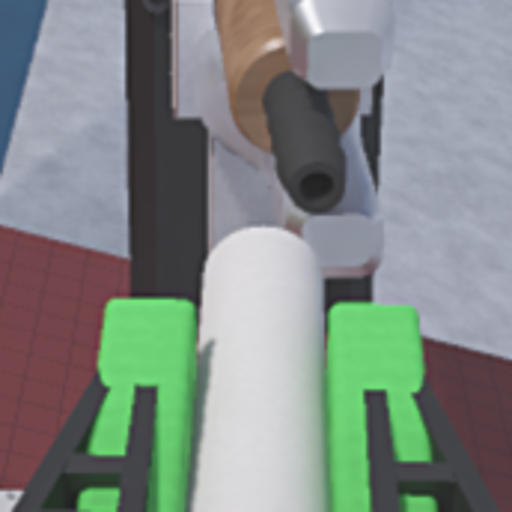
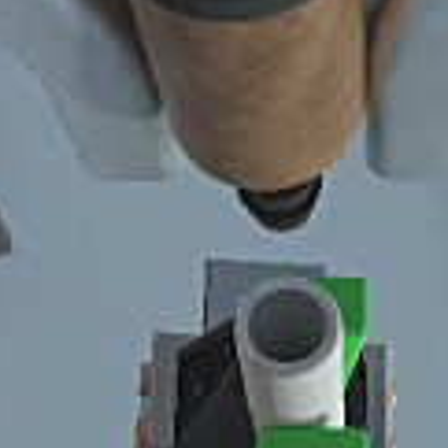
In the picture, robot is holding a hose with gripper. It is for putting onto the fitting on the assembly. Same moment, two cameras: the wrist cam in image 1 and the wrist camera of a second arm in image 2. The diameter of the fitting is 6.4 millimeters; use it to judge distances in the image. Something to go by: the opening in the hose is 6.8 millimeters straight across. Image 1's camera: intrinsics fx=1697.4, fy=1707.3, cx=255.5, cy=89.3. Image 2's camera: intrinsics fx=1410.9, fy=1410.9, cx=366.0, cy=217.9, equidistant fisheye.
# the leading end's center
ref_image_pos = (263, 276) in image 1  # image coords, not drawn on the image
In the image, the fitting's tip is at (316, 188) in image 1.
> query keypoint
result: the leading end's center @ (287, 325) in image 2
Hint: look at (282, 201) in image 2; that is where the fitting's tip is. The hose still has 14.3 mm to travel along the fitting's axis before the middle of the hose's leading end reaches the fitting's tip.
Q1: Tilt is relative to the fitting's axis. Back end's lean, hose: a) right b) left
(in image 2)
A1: b
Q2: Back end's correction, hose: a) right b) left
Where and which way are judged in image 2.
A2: a
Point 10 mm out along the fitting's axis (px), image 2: (288, 243)
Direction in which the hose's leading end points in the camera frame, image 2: [0.01, -0.43, -0.90]
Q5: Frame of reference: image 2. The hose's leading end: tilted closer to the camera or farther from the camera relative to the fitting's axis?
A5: Farther
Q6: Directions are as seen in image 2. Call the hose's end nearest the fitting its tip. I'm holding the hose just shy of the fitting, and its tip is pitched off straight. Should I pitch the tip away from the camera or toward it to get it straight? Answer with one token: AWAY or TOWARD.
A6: TOWARD
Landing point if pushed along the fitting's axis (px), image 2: (277, 274)
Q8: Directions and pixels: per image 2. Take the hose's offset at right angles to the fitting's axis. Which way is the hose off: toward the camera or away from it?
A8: Toward the camera, 5.7 mm.
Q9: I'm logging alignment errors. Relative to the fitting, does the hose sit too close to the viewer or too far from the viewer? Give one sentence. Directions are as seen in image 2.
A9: It sits too close to the viewer.
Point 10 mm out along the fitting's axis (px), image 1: (330, 245)
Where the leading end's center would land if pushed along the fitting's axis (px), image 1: (249, 192)
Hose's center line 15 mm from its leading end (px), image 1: (260, 387)
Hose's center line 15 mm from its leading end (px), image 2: (294, 381)
